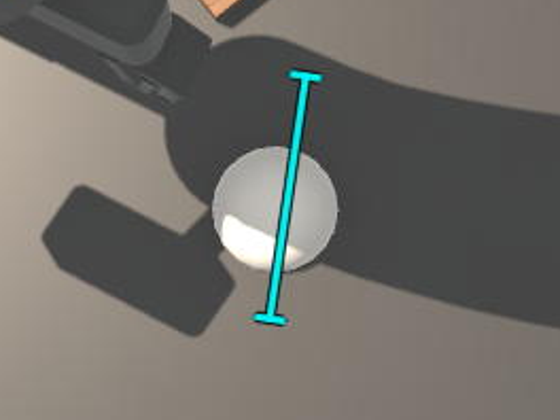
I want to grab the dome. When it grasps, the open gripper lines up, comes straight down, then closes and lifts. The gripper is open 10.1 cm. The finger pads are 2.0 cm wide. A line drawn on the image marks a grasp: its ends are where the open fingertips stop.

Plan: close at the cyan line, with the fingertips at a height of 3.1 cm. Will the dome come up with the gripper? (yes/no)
no
